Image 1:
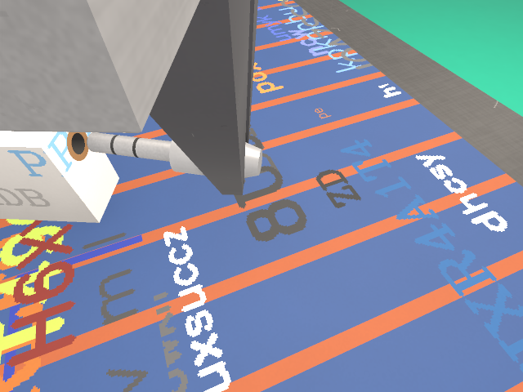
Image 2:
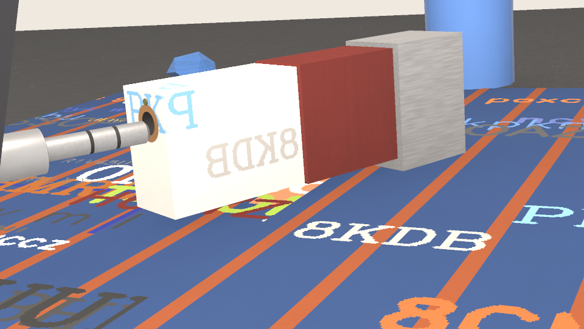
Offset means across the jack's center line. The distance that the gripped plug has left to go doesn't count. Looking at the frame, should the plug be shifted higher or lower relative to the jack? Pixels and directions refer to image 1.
Lower

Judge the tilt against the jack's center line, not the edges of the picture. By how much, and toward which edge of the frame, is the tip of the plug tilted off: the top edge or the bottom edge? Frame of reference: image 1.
5.1° toward the top edge

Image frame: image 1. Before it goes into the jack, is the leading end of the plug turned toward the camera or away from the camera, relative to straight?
away

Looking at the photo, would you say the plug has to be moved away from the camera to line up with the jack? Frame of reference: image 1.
No

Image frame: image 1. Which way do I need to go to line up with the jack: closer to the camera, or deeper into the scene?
Closer to the camera.
